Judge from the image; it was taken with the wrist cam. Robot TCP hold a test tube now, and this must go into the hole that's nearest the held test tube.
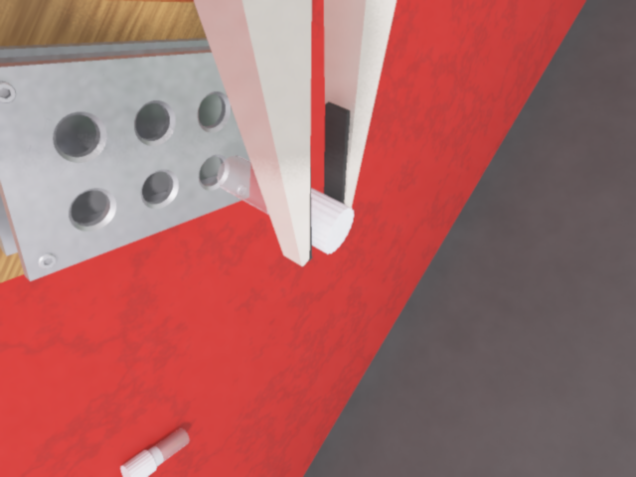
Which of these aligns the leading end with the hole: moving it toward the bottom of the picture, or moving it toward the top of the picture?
Up
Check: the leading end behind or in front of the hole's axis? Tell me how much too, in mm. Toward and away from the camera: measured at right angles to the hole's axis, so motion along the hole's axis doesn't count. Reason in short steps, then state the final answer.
Leading end at (229, 171), hole at (155, 123)
Gap along the axis ≈ 35.1 mm
Pushed straight in, it lands at (157, 132)
Its miss has a component of 5.8 px away from the viewer
Scale that way ≈ 2.7 px/mm
Offset = 5.8 / 2.7 = 2.1 mm
Final answer: Behind, 2.1 mm
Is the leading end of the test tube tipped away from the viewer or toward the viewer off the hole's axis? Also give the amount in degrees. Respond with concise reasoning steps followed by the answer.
Leading end at (229, 171)
30 mm back along its center line: (313, 217)
If it were straight, that would be at (307, 214)
The difference has a component of 7.1 px away from the viewer
At about 2.0 px/mm, that's 7.1 / 2.0 = 3.6 mm
Its rear end leans asin(3.6 / 30) = 7° that way, so its leading end points toward the viewer
Final answer: Toward, 7 degrees
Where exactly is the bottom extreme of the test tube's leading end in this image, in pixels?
(221, 185)
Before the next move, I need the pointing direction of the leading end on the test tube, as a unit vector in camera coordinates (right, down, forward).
[-0.81, -0.45, 0.37]
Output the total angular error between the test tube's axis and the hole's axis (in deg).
7 degrees
